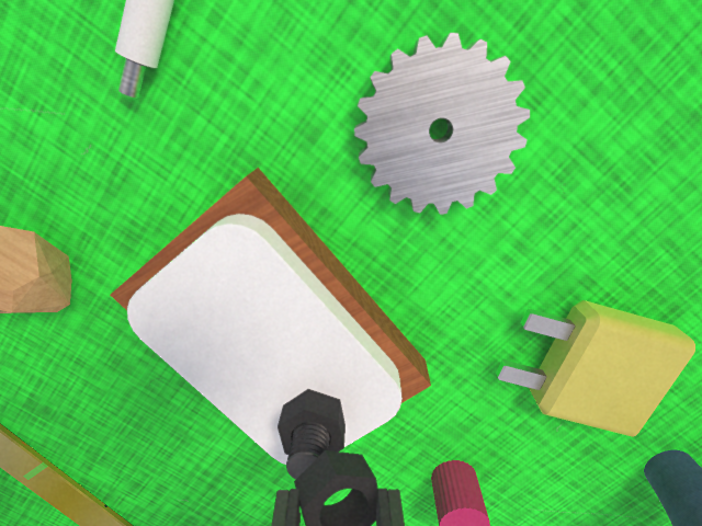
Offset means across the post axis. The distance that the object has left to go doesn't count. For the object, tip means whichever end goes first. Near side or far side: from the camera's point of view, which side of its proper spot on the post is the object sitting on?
Near side

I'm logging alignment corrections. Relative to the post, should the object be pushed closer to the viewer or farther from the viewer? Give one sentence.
It should be pushed farther from the viewer.

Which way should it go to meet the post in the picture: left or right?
Left

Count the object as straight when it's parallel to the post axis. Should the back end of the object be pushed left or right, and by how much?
Left, 19.8°

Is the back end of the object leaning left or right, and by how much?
Right, 19.8°

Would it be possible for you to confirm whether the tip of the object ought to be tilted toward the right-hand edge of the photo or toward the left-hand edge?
It ought to be tilted toward the right-hand edge.

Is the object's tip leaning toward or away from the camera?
It's leaning away from the camera.
